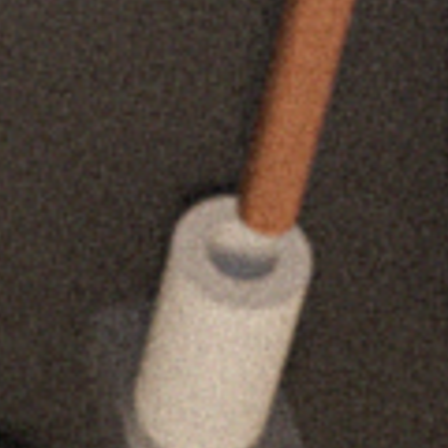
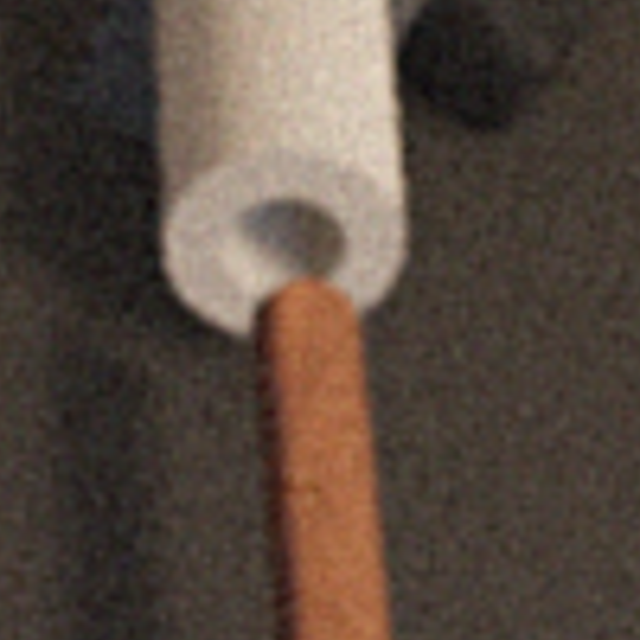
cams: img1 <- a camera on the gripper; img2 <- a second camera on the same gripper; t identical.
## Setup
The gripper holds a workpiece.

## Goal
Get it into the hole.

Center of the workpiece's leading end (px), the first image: x=266, y=211
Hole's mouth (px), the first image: x=242, y=251
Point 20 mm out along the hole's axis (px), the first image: x=275, y=136
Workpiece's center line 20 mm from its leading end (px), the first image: x=296, y=91
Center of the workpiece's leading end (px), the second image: x=304, y=320
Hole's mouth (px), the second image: x=284, y=248
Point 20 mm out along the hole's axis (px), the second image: x=296, y=446
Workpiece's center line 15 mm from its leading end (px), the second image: x=318, y=476
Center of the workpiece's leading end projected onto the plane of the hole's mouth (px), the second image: x=298, y=222
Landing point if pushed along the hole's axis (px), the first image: x=250, y=267
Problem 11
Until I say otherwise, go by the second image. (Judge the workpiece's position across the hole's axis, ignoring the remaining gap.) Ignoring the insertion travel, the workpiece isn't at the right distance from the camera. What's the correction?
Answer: Move it farther from the camera.
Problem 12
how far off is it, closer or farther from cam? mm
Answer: closer, 2.6 mm
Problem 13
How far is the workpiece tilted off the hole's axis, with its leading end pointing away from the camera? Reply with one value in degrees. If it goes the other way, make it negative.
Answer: -1
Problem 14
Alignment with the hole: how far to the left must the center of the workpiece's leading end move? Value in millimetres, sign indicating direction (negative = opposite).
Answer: +1.3
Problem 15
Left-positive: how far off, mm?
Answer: -1.3 mm
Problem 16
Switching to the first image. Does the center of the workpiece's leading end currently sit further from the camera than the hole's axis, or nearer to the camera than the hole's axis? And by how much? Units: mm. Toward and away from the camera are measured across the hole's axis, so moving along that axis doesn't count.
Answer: Nearer, 2.3 mm
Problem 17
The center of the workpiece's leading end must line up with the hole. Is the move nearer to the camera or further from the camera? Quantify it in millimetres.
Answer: Further, 2.3 mm
